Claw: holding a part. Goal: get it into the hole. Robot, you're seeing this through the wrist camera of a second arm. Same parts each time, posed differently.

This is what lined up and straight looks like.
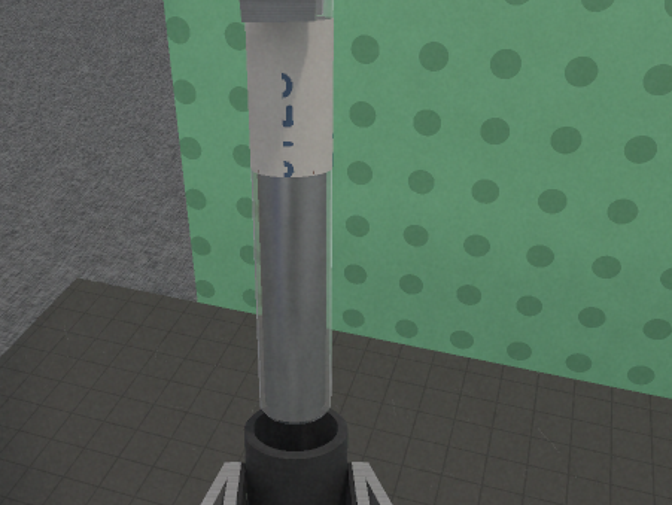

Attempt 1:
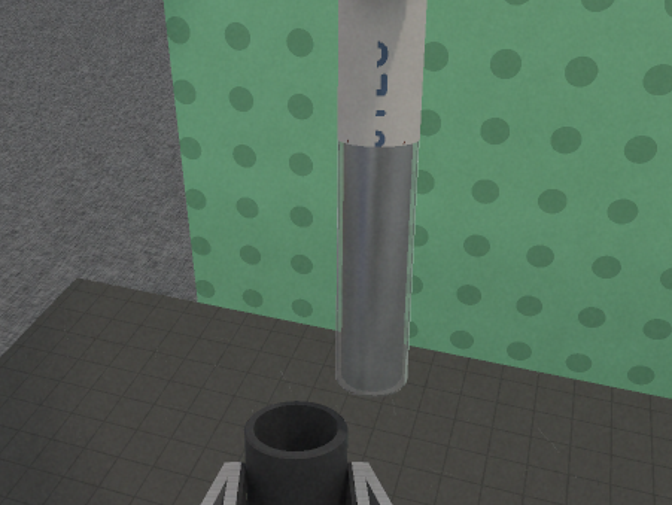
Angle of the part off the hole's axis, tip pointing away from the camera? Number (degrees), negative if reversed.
0

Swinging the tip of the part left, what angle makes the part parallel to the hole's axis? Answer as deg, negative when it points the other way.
0

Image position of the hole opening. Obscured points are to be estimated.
(295, 426)

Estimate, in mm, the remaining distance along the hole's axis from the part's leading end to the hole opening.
9.4 mm

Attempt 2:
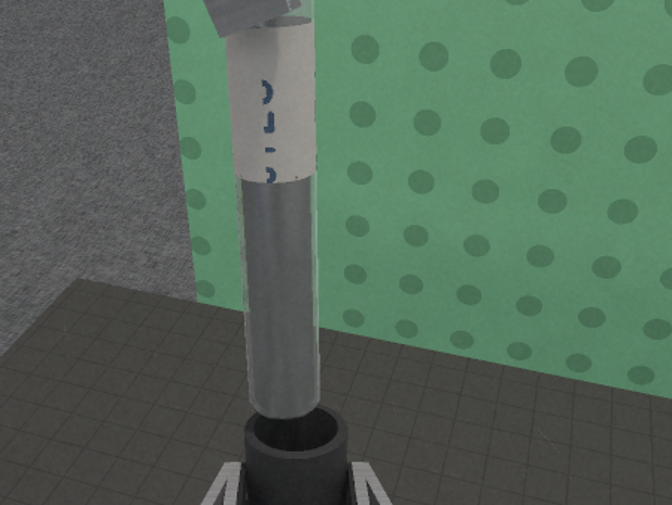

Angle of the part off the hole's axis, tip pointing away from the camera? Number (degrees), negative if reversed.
4

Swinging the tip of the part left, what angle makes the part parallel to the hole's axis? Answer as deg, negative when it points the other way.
1

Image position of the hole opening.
(295, 426)

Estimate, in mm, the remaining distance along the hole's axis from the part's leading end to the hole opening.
4.9 mm

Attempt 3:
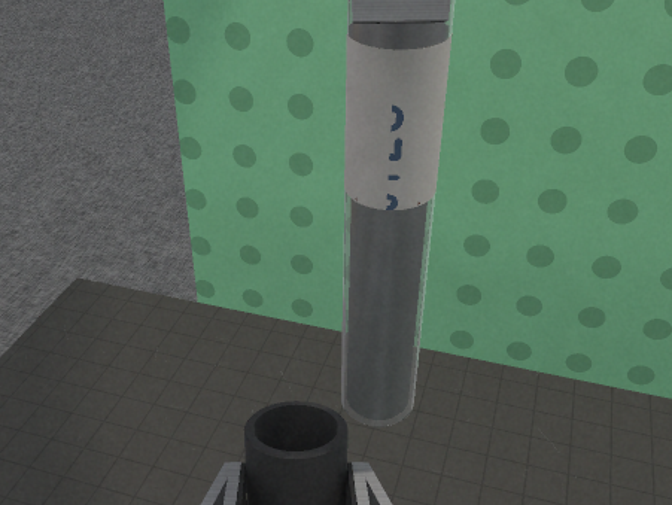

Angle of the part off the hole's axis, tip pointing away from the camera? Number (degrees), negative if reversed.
15

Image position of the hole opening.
(295, 426)

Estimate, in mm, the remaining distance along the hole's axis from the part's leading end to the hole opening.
6.9 mm

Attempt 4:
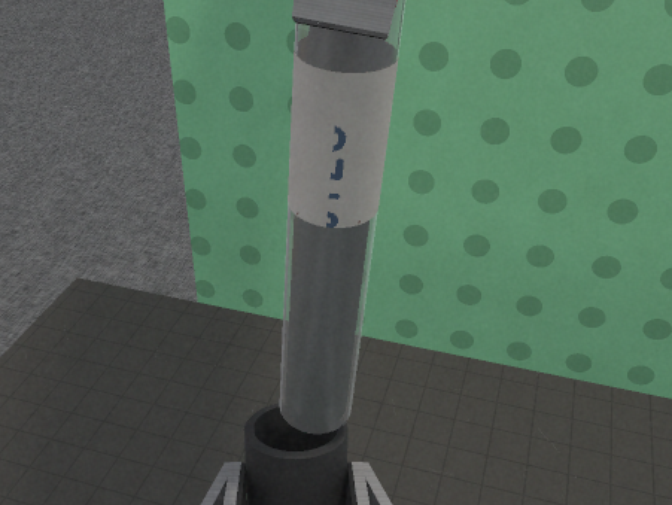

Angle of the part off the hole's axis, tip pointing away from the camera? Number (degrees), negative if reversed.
17

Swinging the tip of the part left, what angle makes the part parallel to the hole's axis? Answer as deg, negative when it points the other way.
-3

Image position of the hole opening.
(295, 426)

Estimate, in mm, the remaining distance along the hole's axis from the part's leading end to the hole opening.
5.0 mm

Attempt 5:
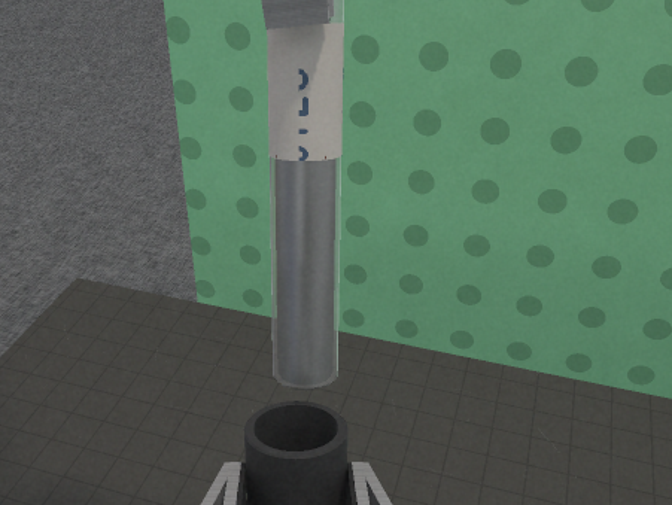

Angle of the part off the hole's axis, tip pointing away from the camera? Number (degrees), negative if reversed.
-3

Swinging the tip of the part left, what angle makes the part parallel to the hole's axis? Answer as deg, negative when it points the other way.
-1

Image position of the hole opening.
(295, 426)

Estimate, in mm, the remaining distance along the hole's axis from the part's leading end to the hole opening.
3.0 mm

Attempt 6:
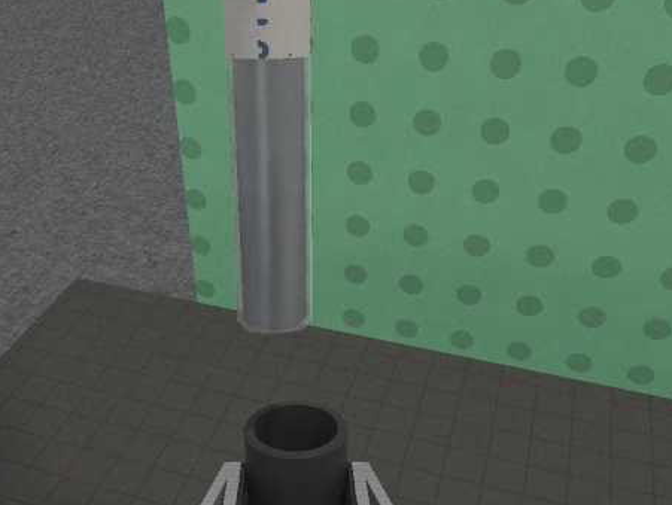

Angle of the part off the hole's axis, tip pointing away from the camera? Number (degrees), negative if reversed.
-2

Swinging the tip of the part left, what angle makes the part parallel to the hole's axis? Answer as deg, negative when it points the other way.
0

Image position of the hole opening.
(295, 426)

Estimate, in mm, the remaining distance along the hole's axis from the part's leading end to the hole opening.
24.1 mm

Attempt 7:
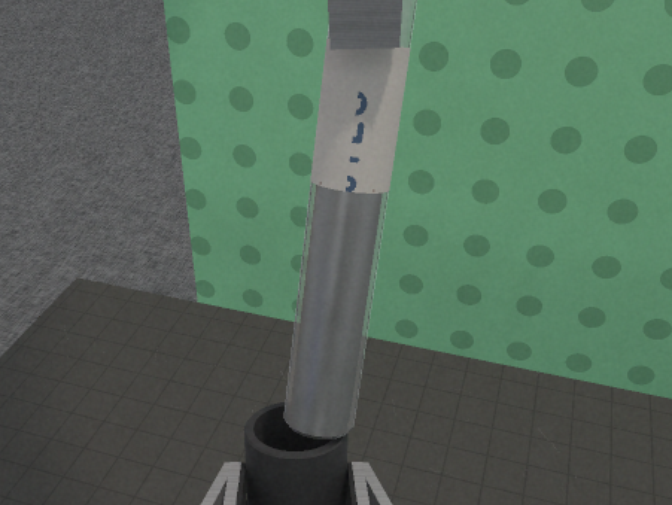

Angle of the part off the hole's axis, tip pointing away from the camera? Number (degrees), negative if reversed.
-5

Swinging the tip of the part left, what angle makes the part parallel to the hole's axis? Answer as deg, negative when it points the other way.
-7

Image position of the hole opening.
(295, 426)

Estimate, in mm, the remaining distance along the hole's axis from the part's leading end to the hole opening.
1.1 mm
